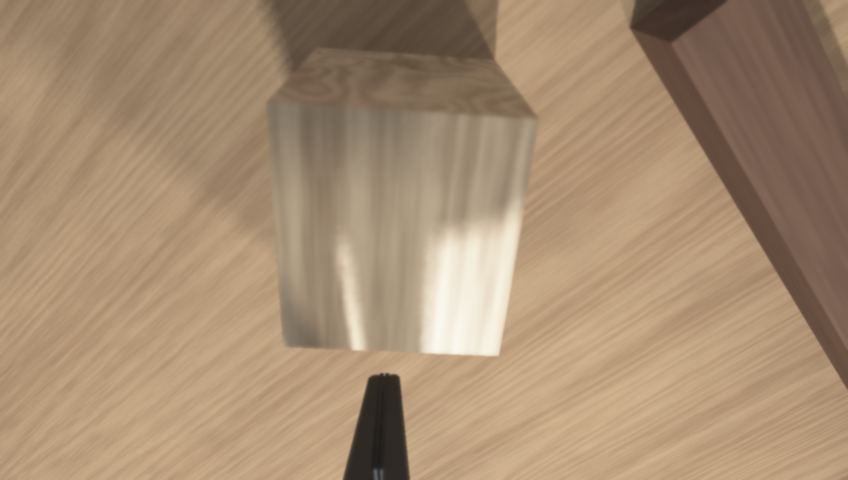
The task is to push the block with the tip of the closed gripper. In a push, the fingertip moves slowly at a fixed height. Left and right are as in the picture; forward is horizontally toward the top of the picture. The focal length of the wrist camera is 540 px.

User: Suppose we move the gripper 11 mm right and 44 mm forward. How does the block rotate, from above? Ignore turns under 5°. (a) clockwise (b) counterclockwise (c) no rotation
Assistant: b

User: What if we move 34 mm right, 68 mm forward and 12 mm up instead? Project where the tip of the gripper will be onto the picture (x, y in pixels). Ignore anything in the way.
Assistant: (550, 155)
